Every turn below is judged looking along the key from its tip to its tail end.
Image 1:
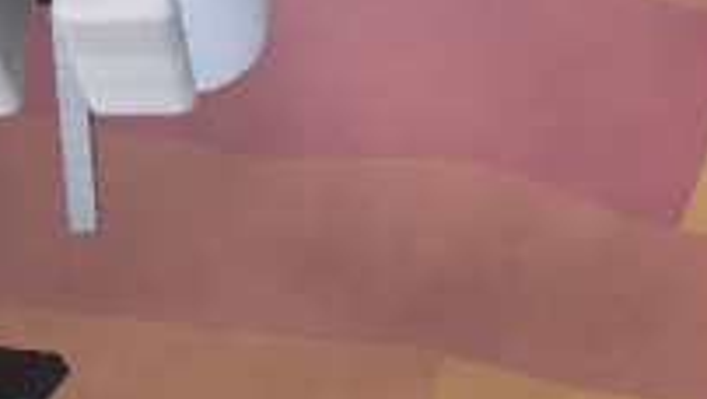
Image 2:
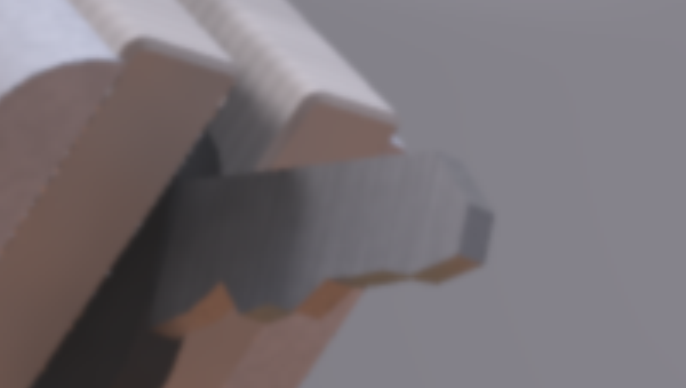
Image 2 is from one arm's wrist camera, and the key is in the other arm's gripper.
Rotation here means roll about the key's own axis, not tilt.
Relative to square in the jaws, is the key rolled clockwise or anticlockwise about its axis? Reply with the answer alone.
clockwise
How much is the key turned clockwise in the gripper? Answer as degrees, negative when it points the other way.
6
